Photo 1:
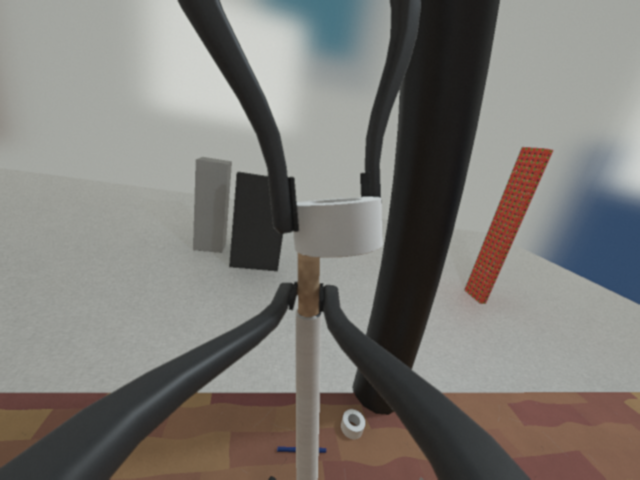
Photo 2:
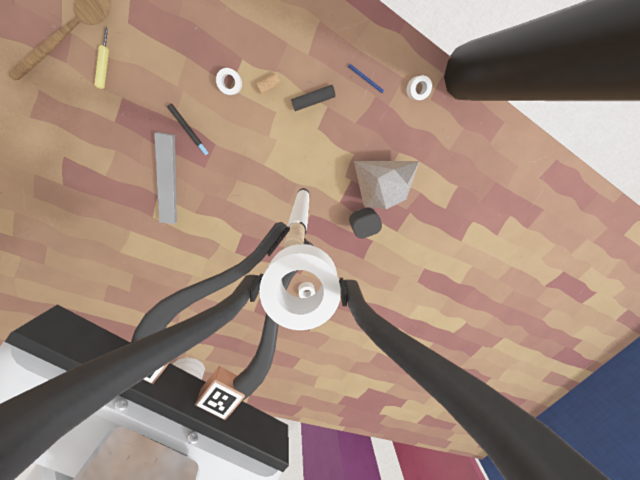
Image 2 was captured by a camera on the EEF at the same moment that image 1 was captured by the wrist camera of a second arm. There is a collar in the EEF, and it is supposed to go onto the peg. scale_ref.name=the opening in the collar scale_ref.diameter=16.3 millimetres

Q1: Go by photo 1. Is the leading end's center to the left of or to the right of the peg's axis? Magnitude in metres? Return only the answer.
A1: Right, 0.010 m

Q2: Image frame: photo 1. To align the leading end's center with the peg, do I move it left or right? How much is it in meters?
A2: Left, 0.010 m

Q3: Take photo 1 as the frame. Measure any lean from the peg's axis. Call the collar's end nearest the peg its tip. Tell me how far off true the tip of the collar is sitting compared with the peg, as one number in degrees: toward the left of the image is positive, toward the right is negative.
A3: -5°

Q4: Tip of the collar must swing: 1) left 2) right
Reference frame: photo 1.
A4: 1

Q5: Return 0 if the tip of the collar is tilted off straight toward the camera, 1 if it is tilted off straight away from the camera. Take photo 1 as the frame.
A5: 0

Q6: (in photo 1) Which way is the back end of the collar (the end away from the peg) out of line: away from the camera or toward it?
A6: Away from the camera

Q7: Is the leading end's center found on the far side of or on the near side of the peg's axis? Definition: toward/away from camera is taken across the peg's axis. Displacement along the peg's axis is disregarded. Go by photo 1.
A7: Near side

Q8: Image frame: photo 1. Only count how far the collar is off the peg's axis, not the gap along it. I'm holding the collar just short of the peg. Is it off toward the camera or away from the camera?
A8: It's off toward the camera.

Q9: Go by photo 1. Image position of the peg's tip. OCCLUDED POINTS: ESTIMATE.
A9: (308,247)

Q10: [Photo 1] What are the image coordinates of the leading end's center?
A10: (338,246)

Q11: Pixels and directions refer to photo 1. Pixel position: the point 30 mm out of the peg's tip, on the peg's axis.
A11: (309,157)

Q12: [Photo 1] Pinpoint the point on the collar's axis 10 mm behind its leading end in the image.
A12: (336,214)

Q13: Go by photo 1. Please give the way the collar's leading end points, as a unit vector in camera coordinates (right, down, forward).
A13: [0.07, 0.98, 0.17]

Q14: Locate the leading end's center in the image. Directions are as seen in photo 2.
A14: (302,278)

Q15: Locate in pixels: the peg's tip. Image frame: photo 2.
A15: (292,249)

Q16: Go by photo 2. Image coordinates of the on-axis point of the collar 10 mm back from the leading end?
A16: (300,287)

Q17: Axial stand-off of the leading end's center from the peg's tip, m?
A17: 0.003 m

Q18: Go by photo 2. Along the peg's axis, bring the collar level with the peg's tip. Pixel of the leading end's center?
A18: (302,274)

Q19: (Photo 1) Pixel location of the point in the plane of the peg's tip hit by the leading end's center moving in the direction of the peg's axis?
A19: (337,255)
